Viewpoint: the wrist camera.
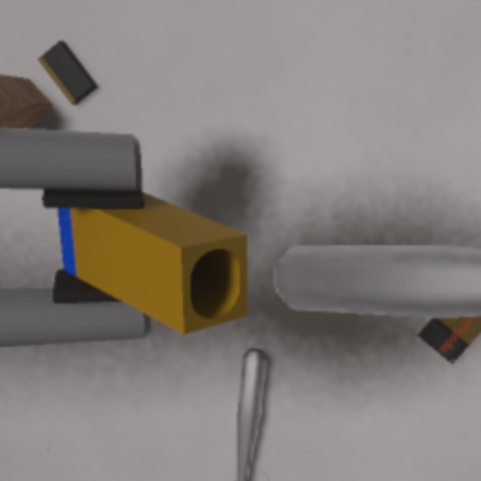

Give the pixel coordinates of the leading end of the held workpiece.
(284, 277)

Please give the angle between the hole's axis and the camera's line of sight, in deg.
40.9°

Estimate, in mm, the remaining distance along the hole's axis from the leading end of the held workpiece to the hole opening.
4.3 mm

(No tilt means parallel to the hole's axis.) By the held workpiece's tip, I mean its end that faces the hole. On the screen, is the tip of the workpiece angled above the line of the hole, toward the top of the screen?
No

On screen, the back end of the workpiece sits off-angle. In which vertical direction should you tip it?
Down

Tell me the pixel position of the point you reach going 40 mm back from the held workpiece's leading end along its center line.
(451, 281)

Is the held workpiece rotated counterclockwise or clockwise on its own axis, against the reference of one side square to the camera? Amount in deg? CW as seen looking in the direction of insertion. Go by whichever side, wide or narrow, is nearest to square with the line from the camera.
clockwise, 0.8°

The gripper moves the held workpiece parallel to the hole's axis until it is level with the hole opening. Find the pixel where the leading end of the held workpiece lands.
(270, 271)

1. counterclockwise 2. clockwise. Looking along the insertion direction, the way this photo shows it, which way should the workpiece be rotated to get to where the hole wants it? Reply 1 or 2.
1

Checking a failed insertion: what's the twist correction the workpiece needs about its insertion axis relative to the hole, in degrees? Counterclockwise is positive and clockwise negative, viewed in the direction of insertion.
14.4°

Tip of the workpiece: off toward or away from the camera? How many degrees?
Away, 5.1°

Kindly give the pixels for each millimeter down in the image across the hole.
5.4

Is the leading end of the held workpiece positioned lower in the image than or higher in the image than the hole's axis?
higher

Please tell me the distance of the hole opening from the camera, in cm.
15.0 cm

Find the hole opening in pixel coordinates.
(215, 284)

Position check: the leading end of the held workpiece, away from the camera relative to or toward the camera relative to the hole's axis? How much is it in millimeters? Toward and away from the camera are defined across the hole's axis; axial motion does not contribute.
away, 10.5 mm

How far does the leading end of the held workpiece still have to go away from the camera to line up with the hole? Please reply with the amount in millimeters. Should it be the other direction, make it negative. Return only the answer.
-10.5
